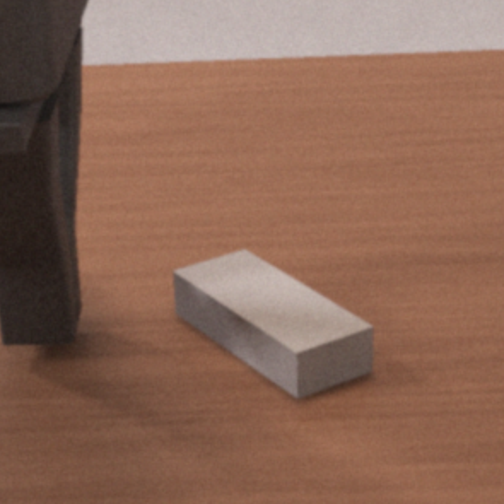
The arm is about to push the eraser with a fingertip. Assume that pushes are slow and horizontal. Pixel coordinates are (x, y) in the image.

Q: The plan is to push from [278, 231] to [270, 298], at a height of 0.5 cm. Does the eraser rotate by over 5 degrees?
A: Yes.
